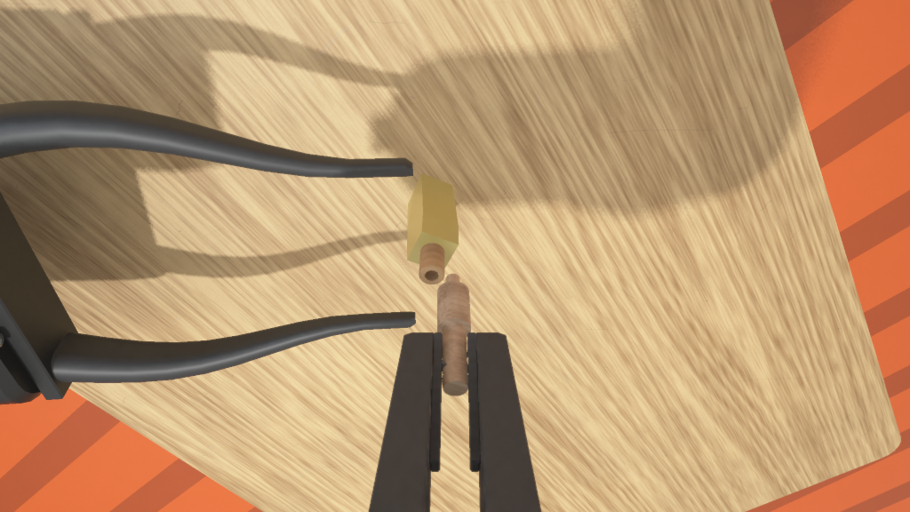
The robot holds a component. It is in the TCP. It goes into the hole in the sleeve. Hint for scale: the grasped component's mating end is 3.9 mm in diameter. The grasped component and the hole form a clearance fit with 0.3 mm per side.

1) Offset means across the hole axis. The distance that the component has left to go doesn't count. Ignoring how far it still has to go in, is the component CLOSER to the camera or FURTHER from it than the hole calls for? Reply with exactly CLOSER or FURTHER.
CLOSER

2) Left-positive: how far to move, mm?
6.2 mm

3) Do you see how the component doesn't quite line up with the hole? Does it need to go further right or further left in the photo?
It needs to go further left.

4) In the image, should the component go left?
Yes
